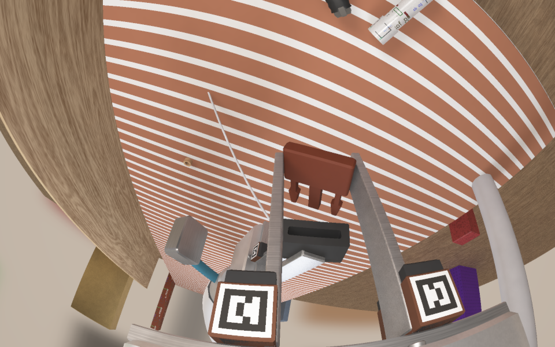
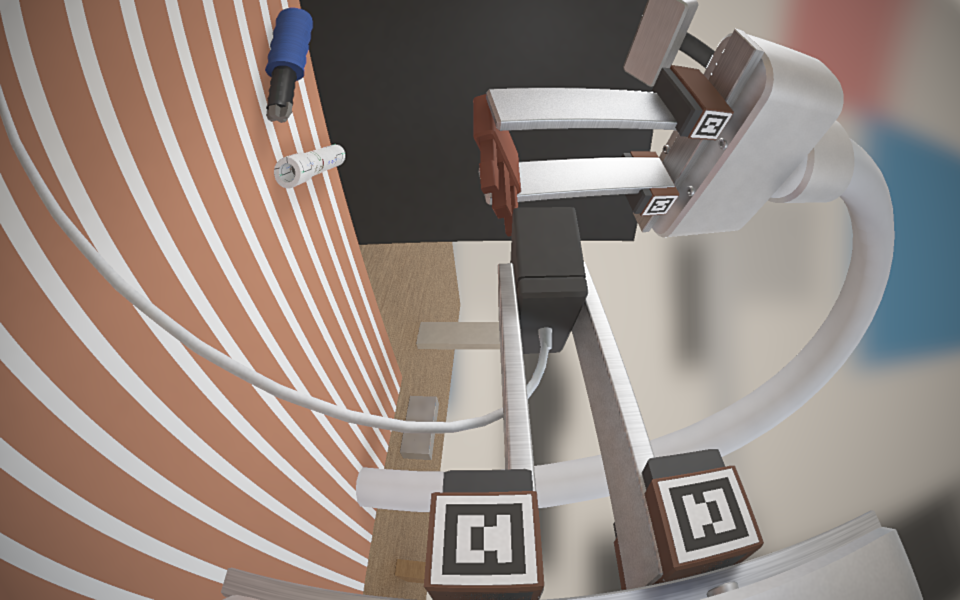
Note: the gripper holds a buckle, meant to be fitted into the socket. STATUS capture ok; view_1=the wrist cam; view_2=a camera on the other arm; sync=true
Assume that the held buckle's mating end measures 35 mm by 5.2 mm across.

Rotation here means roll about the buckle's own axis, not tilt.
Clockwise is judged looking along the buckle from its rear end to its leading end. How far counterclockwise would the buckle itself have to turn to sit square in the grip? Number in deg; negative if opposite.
23.5
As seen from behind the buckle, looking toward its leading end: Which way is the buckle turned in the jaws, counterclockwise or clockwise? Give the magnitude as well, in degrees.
clockwise, 23.5°
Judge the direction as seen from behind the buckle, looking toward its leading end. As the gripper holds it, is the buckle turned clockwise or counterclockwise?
clockwise
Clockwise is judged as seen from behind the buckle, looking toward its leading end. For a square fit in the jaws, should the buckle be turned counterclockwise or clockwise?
counterclockwise
